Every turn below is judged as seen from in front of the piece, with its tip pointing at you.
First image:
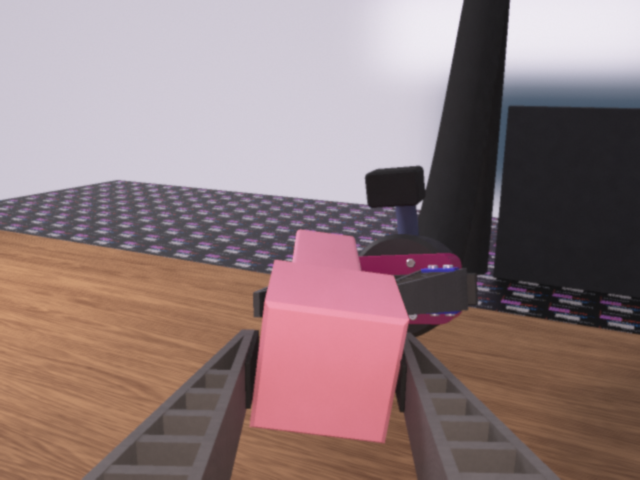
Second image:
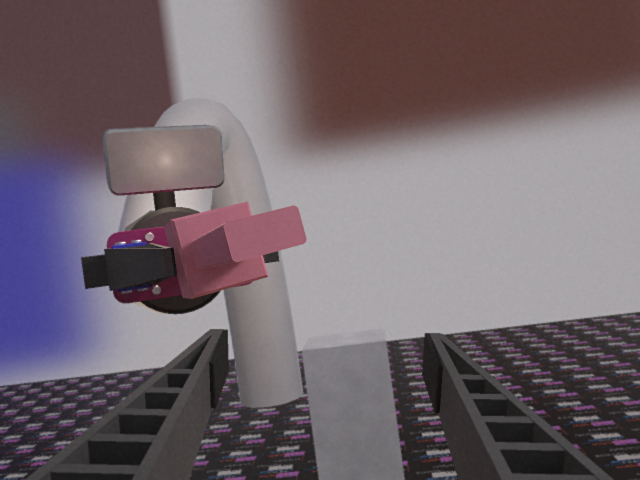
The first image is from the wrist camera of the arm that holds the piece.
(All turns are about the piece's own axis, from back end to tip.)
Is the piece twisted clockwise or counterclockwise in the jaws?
counterclockwise
